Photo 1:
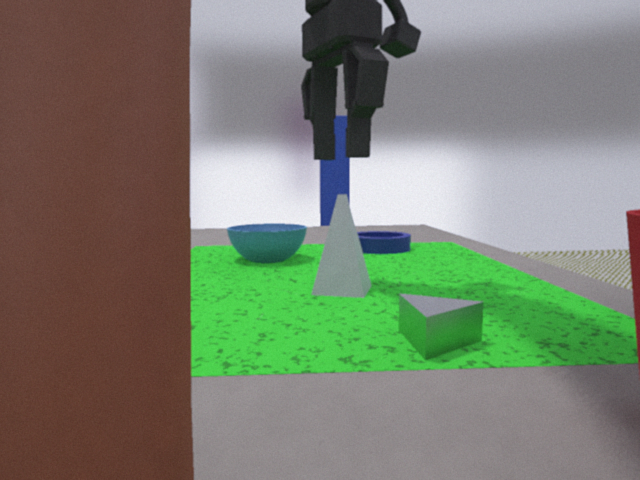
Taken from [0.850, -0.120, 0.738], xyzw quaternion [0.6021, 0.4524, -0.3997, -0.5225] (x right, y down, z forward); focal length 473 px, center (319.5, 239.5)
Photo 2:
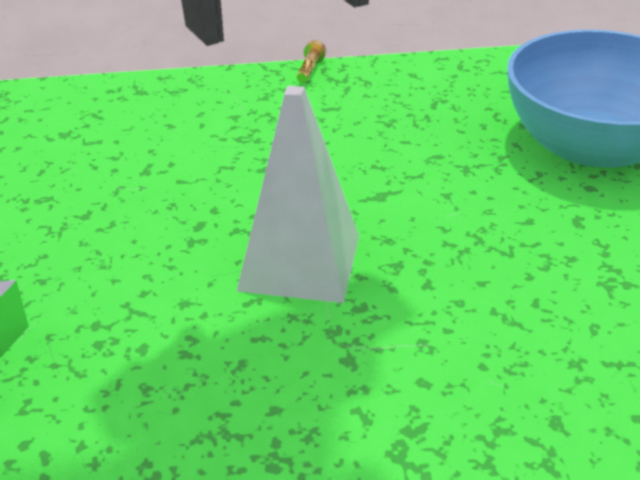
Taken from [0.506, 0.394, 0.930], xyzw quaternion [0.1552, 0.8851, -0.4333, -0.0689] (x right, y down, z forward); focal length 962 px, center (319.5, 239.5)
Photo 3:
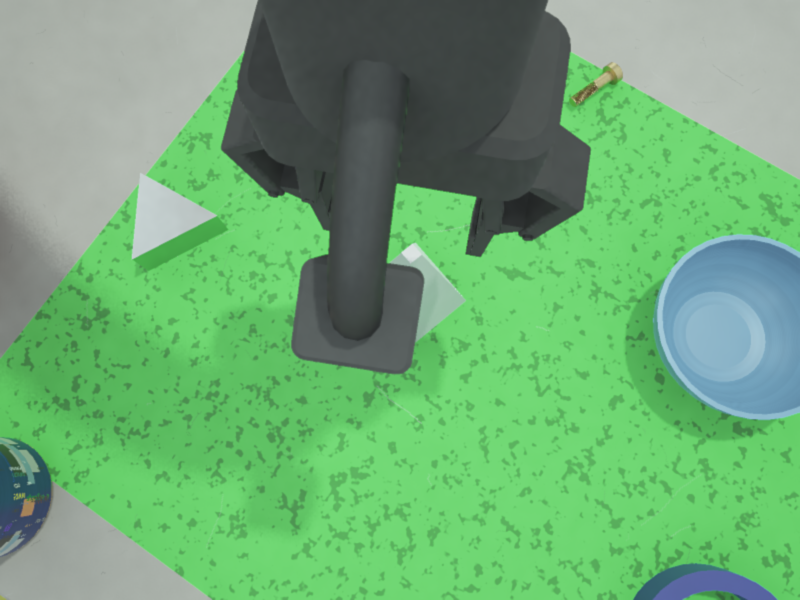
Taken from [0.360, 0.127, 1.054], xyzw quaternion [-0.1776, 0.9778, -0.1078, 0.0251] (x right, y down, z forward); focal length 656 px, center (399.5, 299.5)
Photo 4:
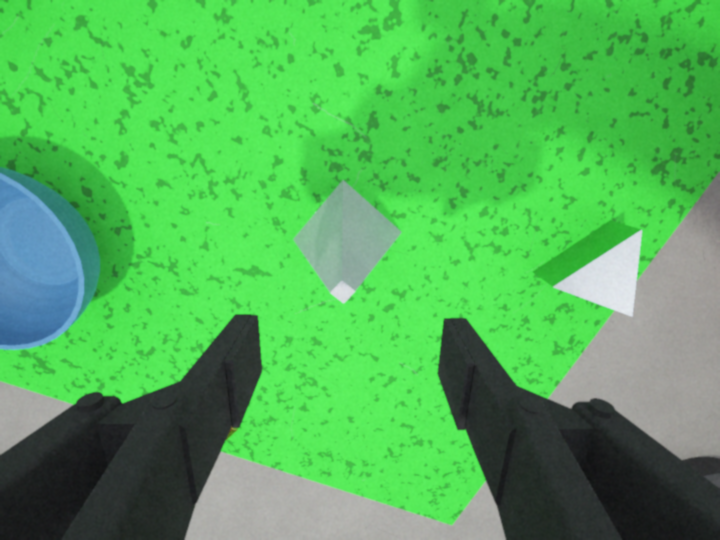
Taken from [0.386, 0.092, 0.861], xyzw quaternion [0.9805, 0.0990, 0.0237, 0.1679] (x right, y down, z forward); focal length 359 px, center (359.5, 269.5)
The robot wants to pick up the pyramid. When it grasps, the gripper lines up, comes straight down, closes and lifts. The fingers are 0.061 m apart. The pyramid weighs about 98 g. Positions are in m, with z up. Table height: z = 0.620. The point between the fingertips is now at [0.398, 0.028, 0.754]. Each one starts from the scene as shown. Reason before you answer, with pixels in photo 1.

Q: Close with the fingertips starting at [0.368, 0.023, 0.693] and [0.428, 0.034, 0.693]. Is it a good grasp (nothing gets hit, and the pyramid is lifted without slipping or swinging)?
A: Open fingertips: [326, 218] and [355, 222]
Their height above the table: 0.073 m
Way in: clear.
The fingers overlap it by 0.026 m from their tips.
Width at the pads: 0.027 m
Once gripped, the pads press on it about 20° from head-on.
Weight: about 98 g
Center of mass: [342, 262], 0.002 m horizontally from the middle of where it's gripped
The pads can hold that.
Answer: Yes

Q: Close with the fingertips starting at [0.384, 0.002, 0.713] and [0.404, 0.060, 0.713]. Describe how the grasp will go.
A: Open fingertips: [311, 200] and [371, 200]
Their height above the table: 0.093 m
Way in: clear.
The fingers overlap it by 0.006 m from their tips.
Width at the pads: 0.011 m
Once gripped, the pads press on it about 15° from head-on.
Weight: about 98 g
Center of mass: [342, 262], 0.000 m horizontally from the middle of where it's gripped
The pads can hold that.
Answer: It's held firmly, and lifts cleanly.

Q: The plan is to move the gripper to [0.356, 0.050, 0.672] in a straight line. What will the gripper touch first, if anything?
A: Path of the gripper's tip: [340, 158] to [347, 235]
Height above the table: 0.134 m to 0.052 m
After 0.067 m, a finger hits the pyramid at [350, 216].
Answer: The pyramid
